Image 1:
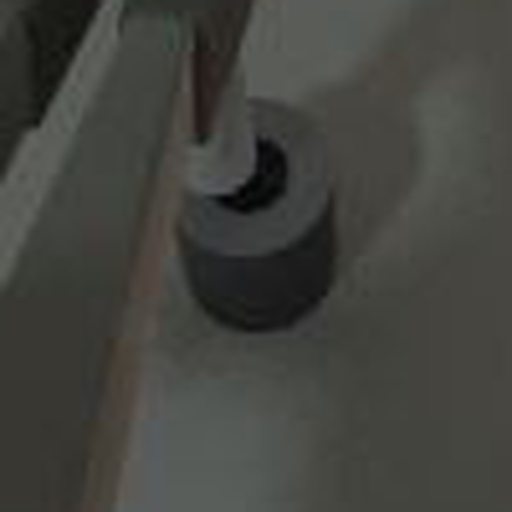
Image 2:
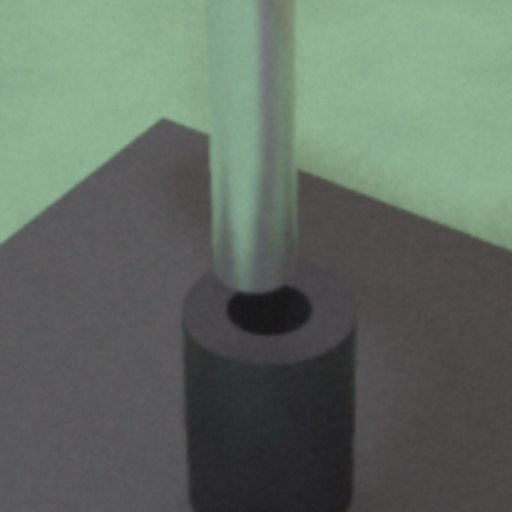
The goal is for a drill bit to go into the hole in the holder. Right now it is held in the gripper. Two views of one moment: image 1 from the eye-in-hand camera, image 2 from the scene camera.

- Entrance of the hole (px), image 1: [248, 174]
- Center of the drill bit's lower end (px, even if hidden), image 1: [216, 160]
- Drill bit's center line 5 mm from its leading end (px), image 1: [213, 145]
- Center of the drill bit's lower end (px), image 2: [255, 273]
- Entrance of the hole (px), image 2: [269, 309]
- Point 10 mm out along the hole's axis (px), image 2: [268, 250]
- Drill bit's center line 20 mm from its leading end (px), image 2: [253, 150]
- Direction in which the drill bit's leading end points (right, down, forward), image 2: [-0.02, 0.77, 0.64]
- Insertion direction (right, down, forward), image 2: [-0.02, 0.77, 0.64]
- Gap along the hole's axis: 0.009 m
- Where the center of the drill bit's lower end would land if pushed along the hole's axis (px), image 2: [256, 325]
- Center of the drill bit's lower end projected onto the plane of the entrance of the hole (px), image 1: [221, 186]

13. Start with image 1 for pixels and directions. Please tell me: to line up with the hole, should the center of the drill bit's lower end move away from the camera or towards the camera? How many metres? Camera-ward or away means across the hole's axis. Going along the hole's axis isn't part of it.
0.001 m away

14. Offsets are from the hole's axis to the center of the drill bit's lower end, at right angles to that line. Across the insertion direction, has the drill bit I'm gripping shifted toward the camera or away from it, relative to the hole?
It has shifted toward the camera.

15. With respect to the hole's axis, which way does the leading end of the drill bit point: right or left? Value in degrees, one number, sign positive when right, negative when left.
0
